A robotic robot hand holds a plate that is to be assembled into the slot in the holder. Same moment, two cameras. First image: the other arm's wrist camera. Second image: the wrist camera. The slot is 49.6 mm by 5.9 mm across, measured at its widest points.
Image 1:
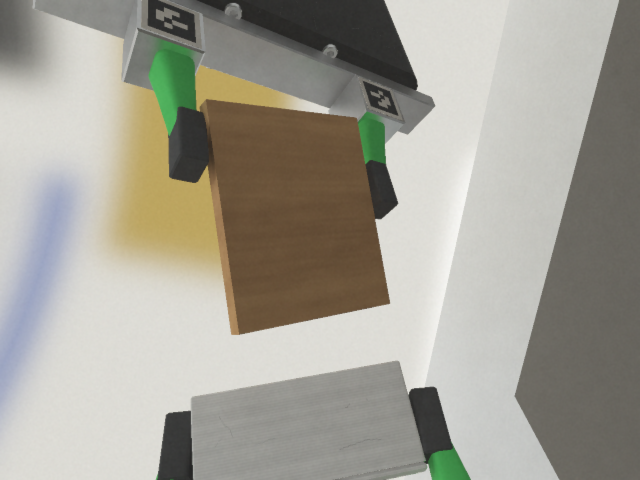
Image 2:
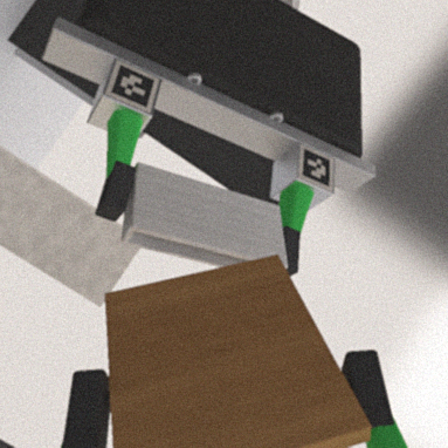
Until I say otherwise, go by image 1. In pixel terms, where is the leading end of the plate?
[319, 318]
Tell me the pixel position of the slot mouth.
[297, 381]
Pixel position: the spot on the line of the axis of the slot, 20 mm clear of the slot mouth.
[286, 309]
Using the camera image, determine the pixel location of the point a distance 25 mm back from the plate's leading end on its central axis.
[304, 224]
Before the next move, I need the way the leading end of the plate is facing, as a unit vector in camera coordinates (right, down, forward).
[0.16, 0.98, -0.11]
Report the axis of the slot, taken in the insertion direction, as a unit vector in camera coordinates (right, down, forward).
[0.18, 0.85, -0.49]
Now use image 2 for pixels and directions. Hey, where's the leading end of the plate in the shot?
[194, 278]
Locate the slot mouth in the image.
[208, 256]
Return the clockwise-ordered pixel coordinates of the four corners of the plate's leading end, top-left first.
[104, 292], [277, 253], [278, 266], [107, 305]
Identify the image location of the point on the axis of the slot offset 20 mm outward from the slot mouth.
[210, 316]
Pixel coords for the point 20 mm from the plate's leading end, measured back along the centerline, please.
[209, 329]
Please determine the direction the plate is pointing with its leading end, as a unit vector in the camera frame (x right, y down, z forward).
[-0.26, -0.44, 0.86]
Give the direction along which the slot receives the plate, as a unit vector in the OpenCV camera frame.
[-0.07, -0.73, 0.68]
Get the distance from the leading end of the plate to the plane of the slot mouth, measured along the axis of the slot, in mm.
13.6 mm
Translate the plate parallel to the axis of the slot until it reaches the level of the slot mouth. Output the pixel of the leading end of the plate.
[194, 237]
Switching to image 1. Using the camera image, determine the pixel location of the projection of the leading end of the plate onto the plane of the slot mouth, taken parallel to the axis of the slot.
[328, 369]
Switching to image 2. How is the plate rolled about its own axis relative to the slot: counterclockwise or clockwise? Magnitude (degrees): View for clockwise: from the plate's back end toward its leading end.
counterclockwise, 30°
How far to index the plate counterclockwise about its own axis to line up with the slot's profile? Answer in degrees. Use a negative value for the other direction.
-30
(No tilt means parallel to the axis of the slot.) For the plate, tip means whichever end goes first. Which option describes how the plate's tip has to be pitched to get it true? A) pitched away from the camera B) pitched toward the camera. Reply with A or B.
B
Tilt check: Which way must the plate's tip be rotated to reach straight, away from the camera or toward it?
The tip must be rotated 20° toward the camera.
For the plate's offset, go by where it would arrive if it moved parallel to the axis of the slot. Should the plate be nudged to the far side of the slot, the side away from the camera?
Yes
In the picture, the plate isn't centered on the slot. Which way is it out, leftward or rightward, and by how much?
Leftward, 4.0 mm
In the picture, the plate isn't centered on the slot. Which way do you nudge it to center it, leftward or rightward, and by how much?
Rightward, 4.0 mm
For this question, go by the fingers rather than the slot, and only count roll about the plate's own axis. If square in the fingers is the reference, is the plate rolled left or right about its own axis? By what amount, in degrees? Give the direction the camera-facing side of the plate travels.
left, 2°
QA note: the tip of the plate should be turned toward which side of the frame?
Right
